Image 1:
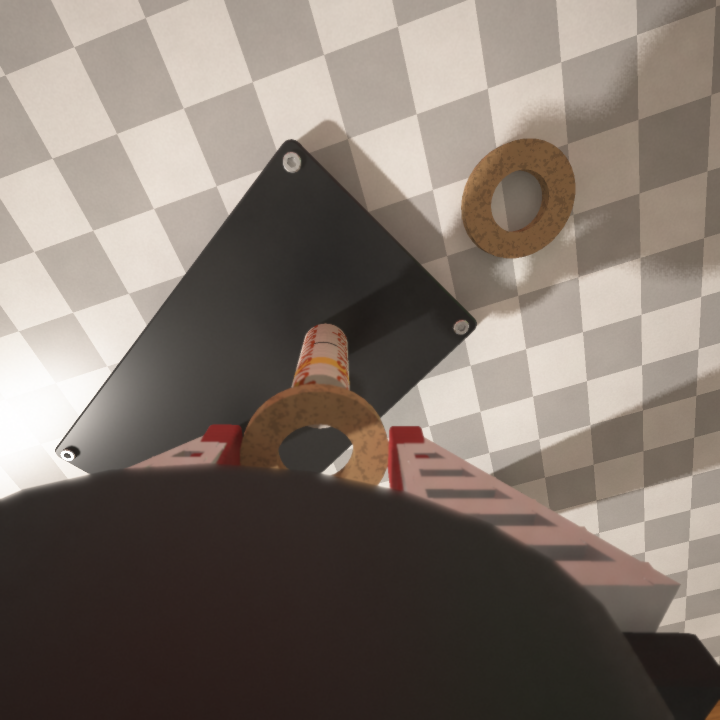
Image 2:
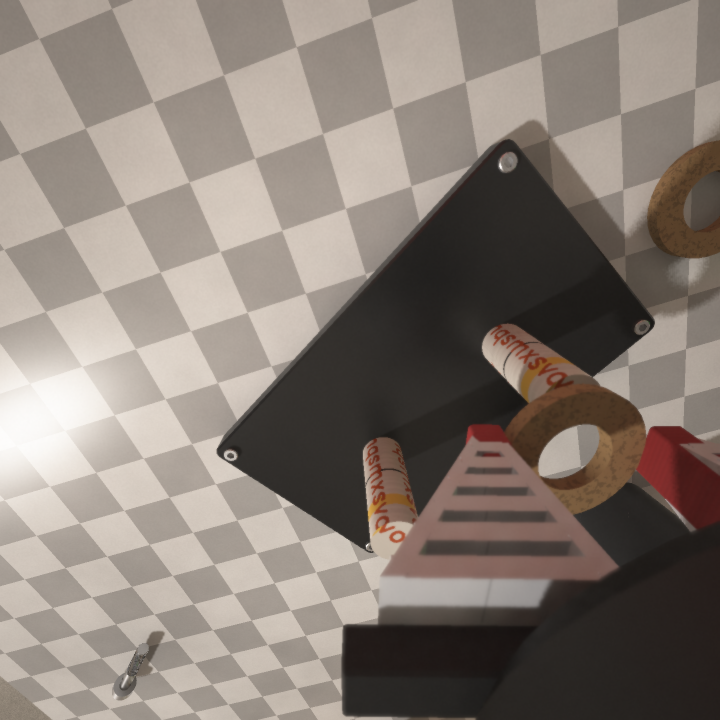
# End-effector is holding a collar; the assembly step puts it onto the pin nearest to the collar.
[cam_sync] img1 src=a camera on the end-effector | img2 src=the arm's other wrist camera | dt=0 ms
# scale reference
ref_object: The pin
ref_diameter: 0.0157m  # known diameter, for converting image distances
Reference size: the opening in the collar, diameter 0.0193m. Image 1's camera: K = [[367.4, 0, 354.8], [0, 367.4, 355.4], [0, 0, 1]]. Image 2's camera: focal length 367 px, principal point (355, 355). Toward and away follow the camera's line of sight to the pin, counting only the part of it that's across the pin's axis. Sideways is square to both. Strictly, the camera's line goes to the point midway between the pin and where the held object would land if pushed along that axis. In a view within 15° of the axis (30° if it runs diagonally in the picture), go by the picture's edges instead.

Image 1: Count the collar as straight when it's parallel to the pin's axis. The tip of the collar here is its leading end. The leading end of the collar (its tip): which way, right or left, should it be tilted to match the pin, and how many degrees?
Right, 4.0°

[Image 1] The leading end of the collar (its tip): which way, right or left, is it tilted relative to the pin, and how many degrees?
Left, 4.0°

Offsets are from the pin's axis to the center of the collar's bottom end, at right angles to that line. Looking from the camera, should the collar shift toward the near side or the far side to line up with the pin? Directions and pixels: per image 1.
Near side

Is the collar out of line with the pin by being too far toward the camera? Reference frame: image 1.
No

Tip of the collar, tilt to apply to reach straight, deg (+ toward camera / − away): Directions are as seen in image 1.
2.4°
